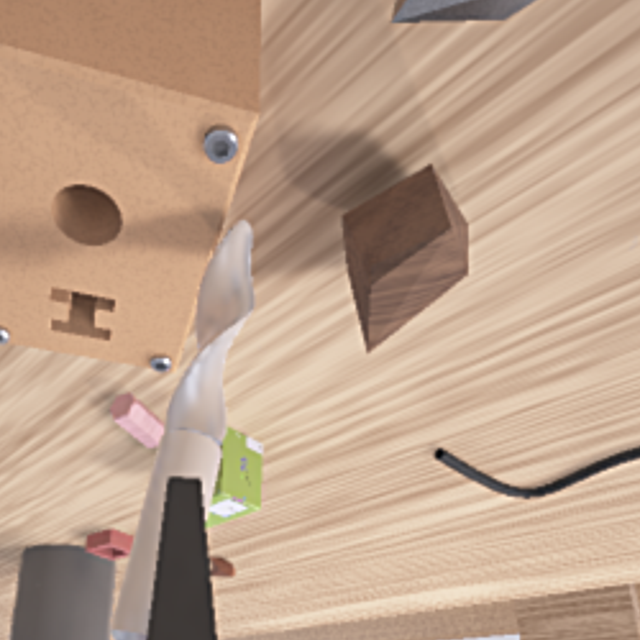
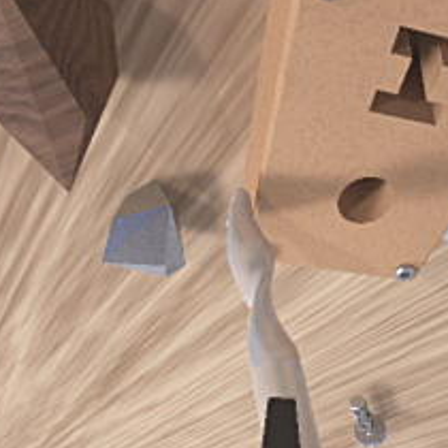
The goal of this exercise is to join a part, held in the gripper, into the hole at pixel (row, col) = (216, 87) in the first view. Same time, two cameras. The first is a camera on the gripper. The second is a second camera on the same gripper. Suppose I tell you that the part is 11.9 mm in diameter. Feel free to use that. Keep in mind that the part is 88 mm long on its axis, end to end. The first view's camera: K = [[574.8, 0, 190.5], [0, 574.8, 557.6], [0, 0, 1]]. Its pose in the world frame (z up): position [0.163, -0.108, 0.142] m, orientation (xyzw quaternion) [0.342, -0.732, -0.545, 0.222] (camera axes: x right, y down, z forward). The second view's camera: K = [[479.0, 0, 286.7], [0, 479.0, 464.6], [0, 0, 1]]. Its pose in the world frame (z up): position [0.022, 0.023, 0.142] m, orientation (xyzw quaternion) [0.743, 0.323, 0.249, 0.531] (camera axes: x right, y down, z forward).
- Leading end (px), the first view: (239, 243)
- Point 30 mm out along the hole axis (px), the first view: (71, 334)
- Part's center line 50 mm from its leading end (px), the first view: (189, 450)
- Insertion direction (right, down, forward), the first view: [0.05, -0.95, 0.31]
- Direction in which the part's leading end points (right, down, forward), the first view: [0.21, -0.93, 0.29]
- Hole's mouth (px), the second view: (365, 201)
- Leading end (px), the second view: (241, 207)
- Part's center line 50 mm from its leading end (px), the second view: (277, 376)
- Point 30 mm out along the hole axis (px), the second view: (374, 296)
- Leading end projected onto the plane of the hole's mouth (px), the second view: (241, 197)
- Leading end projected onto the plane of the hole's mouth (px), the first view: (240, 231)
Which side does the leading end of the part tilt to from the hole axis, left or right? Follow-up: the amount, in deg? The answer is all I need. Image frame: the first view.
Right, 9 degrees
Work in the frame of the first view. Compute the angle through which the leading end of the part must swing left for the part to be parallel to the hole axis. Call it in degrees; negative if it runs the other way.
+9
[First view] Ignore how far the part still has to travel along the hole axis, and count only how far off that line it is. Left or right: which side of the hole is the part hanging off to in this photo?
right
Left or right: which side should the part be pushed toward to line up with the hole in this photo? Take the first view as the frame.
left
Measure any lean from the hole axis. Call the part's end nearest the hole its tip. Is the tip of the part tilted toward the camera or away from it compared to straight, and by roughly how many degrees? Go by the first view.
Toward the camera, 2°
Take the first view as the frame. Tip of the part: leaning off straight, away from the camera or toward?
Toward
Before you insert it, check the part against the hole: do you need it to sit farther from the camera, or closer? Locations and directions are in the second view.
Farther
